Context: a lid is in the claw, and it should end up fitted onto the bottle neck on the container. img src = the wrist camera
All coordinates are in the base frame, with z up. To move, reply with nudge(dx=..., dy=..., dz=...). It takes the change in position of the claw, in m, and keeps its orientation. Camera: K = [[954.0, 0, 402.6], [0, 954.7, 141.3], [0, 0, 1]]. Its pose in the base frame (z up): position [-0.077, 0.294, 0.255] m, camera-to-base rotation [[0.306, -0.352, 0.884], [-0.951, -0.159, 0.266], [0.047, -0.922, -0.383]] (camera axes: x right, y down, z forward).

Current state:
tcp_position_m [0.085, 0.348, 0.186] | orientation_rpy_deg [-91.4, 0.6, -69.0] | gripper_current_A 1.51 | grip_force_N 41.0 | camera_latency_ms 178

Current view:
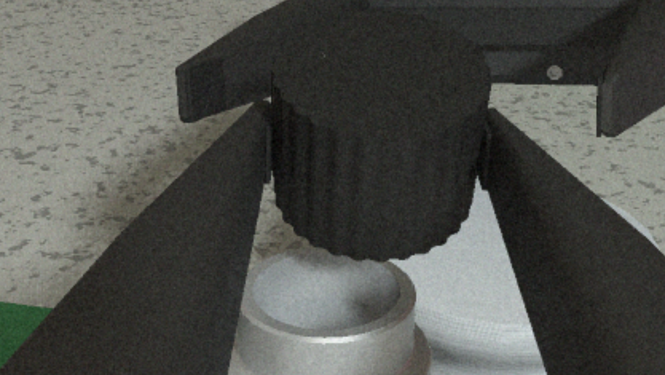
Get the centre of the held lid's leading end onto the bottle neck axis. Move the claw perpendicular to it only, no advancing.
nudge(dx=-0.013, dy=0.004, dz=0.000)
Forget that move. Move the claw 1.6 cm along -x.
nudge(dx=-0.016, dy=0.000, dz=0.000)
